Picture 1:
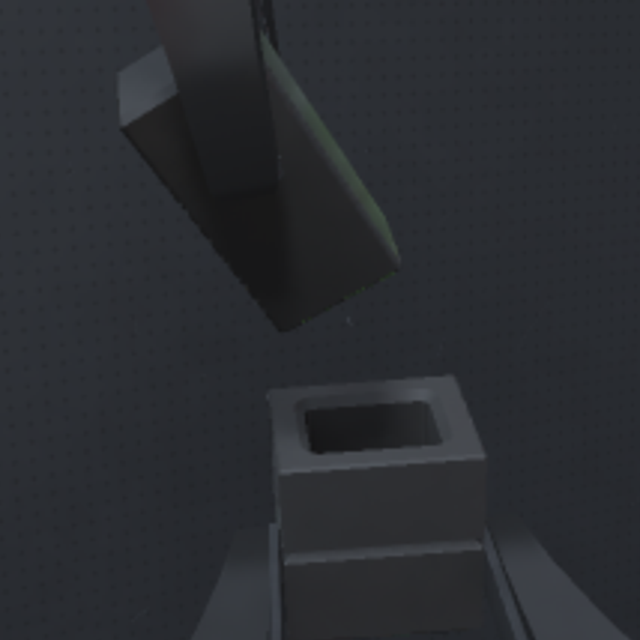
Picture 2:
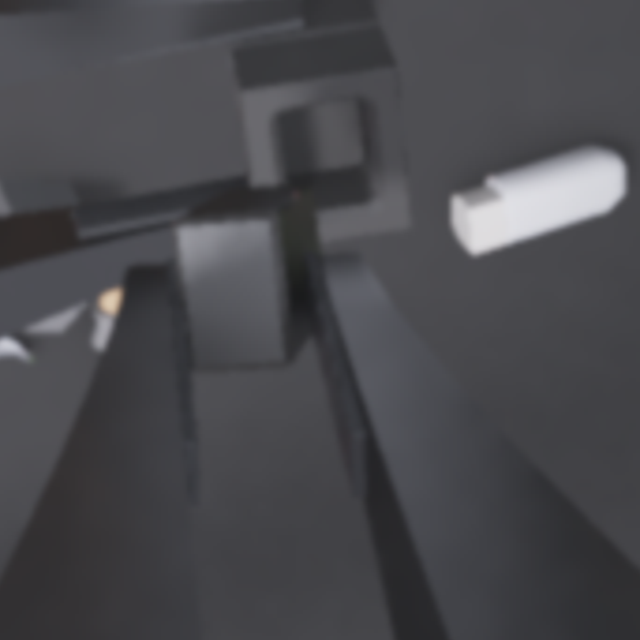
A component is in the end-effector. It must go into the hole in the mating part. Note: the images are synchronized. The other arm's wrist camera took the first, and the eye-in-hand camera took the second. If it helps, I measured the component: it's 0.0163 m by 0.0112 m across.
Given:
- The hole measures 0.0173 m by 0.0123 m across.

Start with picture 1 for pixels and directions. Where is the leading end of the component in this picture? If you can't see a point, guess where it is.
[335, 278]
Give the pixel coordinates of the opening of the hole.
[371, 420]
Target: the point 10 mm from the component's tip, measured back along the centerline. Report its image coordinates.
[293, 219]
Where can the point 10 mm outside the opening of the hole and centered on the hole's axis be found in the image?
[370, 353]
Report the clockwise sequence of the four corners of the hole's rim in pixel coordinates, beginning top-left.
[302, 402], [428, 392], [444, 439], [311, 449]
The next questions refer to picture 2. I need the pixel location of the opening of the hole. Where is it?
[328, 162]
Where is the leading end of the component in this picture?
[276, 250]
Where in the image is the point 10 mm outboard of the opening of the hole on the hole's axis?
[339, 202]
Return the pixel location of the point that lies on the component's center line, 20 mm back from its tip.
[251, 273]
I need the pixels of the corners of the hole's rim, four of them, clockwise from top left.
[277, 116], [366, 102], [378, 207], [291, 220]
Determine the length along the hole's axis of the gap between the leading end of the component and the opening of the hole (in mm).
26
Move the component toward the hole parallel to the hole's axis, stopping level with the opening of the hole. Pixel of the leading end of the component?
[253, 142]
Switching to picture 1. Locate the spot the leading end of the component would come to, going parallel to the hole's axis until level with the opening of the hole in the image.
[342, 462]
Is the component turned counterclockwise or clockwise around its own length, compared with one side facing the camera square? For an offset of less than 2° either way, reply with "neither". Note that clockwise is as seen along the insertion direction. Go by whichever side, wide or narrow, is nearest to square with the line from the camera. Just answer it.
Clockwise
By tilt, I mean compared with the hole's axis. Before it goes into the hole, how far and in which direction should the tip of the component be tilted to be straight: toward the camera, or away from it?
15° toward the camera
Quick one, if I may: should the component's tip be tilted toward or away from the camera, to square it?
Toward
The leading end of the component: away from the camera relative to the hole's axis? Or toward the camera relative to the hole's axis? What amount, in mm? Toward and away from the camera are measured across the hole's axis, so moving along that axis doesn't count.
10 mm toward
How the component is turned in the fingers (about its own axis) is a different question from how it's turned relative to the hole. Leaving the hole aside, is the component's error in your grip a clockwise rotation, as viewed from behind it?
No
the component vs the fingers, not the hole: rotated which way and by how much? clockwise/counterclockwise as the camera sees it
counterclockwise, 3°
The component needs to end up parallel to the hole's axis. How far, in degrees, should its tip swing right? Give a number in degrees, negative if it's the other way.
-27
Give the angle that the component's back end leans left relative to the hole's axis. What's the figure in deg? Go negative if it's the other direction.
+27
